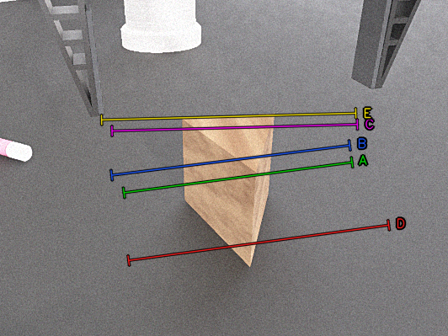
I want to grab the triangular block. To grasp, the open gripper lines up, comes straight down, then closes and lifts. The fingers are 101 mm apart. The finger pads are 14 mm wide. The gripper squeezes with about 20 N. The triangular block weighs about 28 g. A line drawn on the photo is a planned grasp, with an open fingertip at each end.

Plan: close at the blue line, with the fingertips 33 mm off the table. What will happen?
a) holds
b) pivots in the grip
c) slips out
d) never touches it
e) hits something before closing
a
